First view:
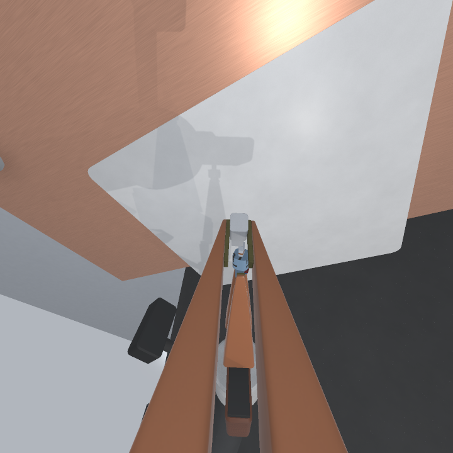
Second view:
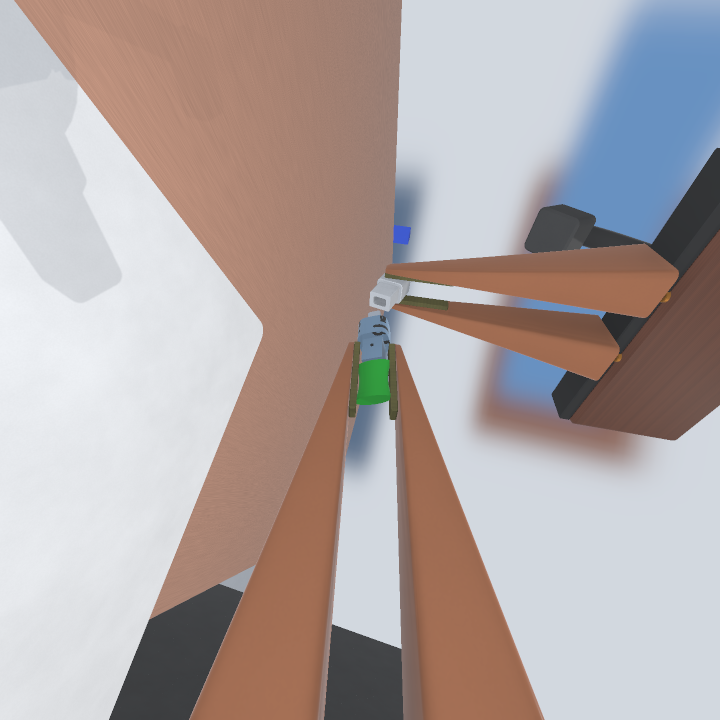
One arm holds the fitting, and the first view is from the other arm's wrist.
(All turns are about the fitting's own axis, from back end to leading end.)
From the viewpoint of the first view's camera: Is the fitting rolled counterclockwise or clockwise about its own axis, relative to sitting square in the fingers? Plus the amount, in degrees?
18 deg clockwise
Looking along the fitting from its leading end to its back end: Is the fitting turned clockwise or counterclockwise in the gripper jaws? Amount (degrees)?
18 deg clockwise
